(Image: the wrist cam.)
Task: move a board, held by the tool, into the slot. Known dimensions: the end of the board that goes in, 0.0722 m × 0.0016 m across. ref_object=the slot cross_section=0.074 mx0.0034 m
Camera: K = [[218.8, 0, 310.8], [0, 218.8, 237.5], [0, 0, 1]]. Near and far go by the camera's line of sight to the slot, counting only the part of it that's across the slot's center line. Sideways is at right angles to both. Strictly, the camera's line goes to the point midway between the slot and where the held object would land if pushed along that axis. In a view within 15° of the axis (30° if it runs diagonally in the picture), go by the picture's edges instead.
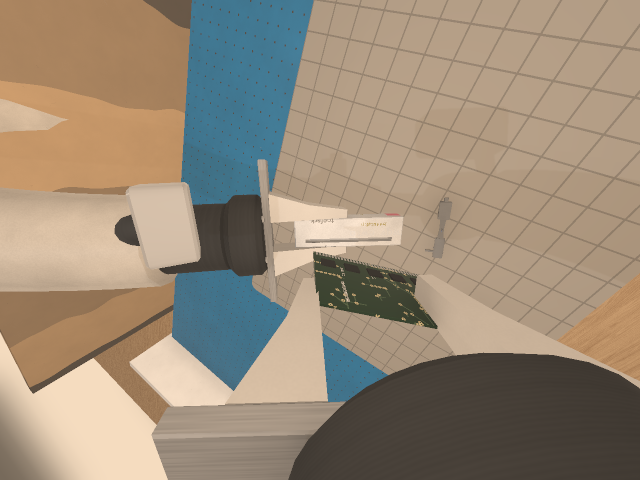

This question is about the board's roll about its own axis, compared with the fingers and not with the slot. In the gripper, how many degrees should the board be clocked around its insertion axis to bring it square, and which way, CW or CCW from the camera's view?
15.3° CCW

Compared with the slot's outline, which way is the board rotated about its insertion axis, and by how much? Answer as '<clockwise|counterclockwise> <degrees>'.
clockwise 15.3

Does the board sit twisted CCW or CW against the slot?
It sits twisted 15.3° CW.

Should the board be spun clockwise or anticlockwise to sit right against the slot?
anticlockwise

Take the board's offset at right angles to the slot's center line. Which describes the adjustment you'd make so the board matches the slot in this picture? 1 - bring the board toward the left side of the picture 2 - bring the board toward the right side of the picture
1

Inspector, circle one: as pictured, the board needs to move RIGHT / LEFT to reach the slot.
Left

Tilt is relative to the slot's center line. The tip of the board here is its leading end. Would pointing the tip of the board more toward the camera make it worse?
Yes

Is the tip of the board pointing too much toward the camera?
Yes

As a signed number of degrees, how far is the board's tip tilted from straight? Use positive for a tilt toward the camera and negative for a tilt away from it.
+2.1°
